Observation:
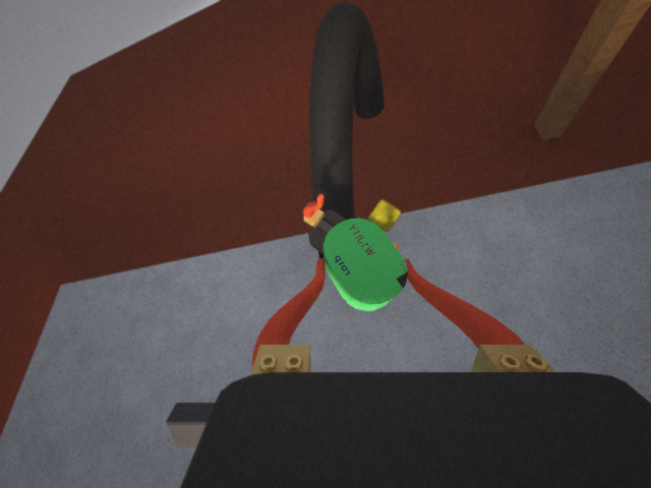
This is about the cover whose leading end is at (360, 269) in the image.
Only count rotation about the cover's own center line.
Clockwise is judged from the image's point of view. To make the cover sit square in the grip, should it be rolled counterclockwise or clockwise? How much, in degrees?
clockwise, 30°
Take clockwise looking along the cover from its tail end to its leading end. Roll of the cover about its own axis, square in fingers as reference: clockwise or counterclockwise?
counterclockwise
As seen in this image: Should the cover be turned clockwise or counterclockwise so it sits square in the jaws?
clockwise
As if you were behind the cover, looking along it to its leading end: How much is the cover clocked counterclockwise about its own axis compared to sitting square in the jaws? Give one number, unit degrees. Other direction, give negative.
30
